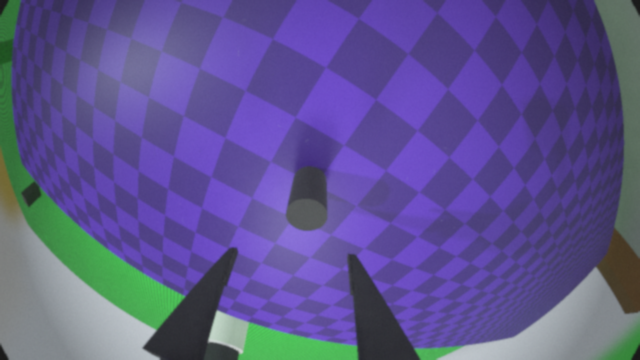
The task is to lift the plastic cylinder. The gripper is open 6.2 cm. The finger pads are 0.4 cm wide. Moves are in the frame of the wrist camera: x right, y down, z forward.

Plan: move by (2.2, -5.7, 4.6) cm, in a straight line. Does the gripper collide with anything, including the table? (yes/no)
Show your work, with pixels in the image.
Path of the gripper's tip: (291, 254) to (328, 157)
Height above the table: 6.3 cm to -0.6 cm
After 7.1 cm, a finger hits the table at (368, 167).
Answer: yes

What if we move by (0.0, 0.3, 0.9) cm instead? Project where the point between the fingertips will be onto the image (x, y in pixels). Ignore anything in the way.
(293, 253)

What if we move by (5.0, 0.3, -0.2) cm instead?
(380, 259)

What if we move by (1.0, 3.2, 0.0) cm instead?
(309, 303)

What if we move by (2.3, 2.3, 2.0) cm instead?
(330, 276)

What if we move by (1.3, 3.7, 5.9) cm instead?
(316, 272)

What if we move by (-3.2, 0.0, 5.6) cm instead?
(261, 230)

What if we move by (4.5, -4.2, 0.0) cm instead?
(374, 178)
